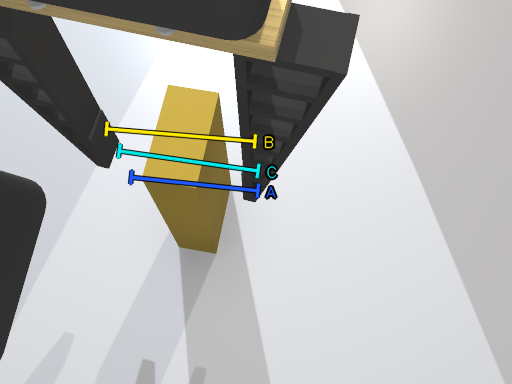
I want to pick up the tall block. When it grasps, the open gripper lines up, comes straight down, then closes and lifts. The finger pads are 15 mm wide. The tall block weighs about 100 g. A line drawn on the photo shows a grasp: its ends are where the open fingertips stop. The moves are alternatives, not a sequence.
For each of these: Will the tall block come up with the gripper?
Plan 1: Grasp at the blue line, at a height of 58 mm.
Yes
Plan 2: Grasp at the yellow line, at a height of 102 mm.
Yes
